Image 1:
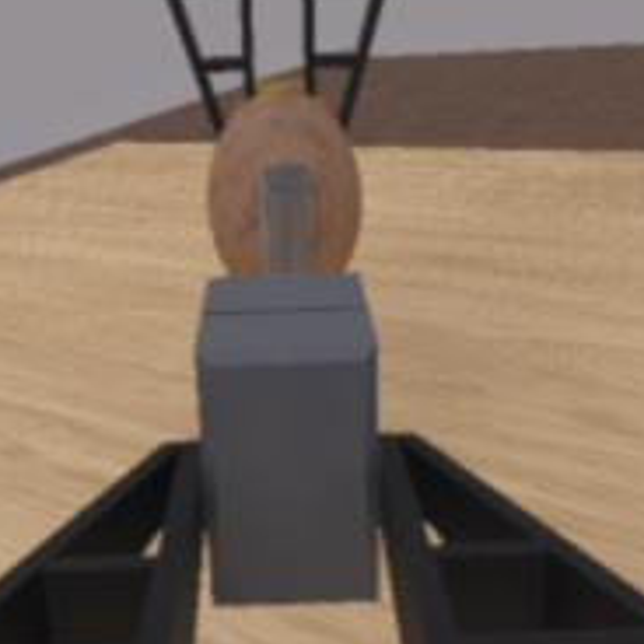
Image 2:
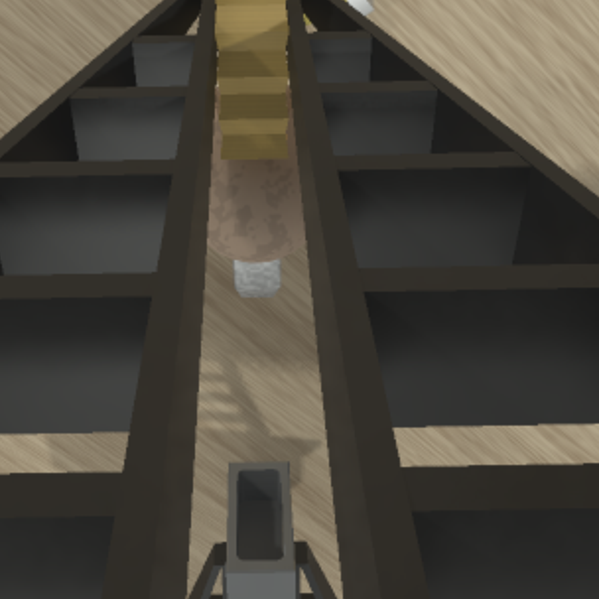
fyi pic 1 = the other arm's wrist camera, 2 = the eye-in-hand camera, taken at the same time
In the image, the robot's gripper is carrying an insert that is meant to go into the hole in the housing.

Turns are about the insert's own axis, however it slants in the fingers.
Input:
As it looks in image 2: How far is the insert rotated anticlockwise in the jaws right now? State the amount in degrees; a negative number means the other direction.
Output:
0

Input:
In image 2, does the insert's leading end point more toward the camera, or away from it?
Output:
Away
